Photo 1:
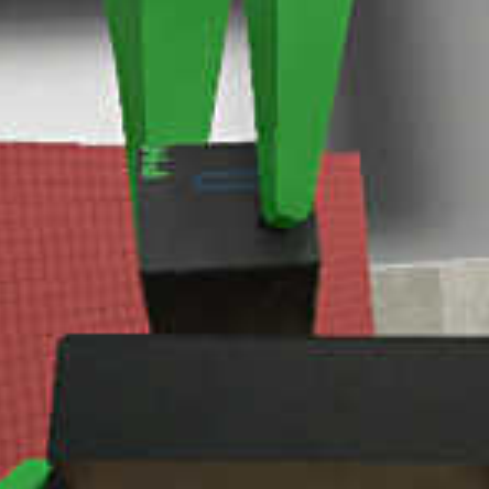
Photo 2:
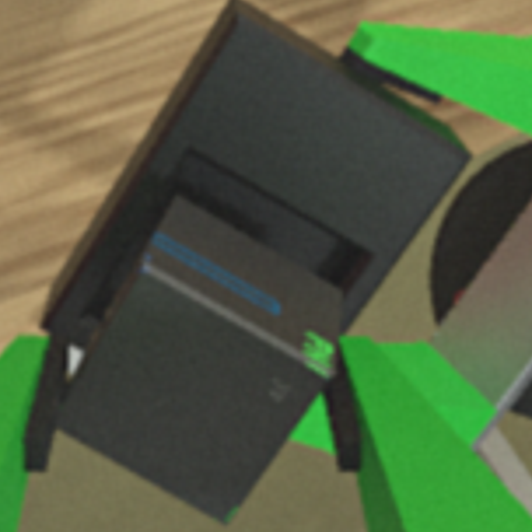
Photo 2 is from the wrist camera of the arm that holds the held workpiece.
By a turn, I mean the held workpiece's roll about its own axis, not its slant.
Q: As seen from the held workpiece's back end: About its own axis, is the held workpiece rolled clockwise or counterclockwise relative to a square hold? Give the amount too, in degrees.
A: clockwise, 29 degrees

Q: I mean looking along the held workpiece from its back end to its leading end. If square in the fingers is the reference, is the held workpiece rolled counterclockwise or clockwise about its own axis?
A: clockwise

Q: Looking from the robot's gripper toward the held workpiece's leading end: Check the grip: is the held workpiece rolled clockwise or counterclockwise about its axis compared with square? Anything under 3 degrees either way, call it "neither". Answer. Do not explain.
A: clockwise

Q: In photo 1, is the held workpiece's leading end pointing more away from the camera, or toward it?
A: toward

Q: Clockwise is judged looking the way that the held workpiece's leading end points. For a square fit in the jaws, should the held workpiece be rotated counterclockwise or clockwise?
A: counterclockwise

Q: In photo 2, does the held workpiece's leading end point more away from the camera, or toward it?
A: away
